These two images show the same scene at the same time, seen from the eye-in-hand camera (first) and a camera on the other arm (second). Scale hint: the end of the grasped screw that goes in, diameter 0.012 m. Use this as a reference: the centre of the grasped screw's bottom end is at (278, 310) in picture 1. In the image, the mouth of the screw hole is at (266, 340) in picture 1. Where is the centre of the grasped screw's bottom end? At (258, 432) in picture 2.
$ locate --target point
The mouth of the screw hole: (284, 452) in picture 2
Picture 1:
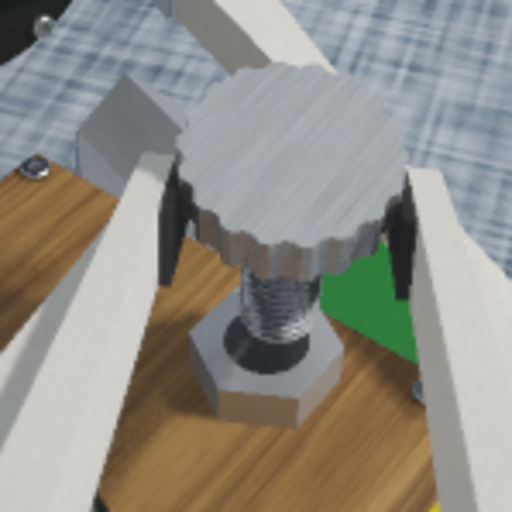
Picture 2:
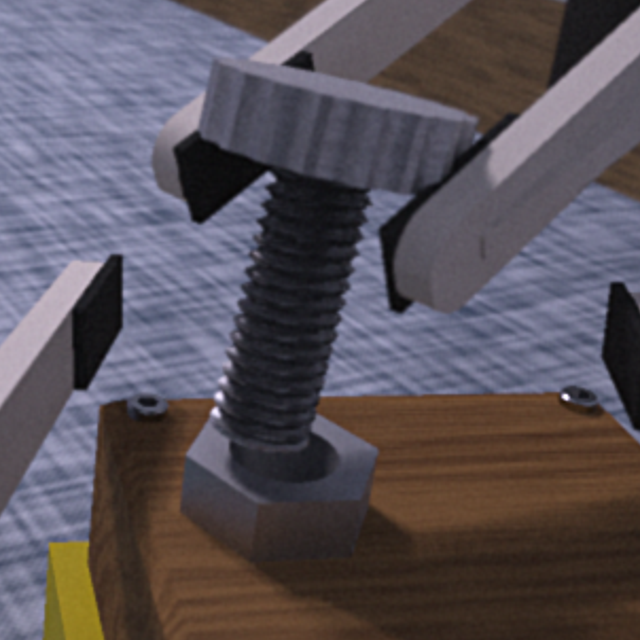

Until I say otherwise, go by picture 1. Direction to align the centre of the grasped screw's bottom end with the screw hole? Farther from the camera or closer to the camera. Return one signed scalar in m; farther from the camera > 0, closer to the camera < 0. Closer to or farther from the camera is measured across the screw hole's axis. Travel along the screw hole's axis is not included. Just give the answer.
-0.003
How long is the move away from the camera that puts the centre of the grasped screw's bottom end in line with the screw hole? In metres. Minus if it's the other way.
-0.003
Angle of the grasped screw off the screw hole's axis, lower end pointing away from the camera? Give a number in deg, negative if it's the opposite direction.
11
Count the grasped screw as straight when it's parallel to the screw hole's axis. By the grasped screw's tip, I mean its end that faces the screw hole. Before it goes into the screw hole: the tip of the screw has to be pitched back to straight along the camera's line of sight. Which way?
Toward the lens
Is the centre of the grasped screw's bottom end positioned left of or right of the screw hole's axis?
Right
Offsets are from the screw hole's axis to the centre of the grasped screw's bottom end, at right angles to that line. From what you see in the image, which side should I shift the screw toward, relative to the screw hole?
The left
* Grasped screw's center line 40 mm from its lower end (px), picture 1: (292, 149)
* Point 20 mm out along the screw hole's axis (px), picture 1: (271, 248)
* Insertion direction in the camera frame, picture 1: [0.06, 0.74, 0.67]
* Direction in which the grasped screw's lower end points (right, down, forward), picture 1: [0.07, 0.60, 0.80]
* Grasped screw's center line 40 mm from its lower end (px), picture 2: (345, 88)
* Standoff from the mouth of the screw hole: 0.003 m
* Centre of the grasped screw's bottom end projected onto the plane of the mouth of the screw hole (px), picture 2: (255, 455)
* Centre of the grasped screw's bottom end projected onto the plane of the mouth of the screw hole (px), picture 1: (277, 324)
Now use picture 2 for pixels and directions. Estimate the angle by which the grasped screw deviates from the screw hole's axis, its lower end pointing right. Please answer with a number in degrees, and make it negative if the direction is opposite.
-6
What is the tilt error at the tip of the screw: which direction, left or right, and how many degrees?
Left, 6°
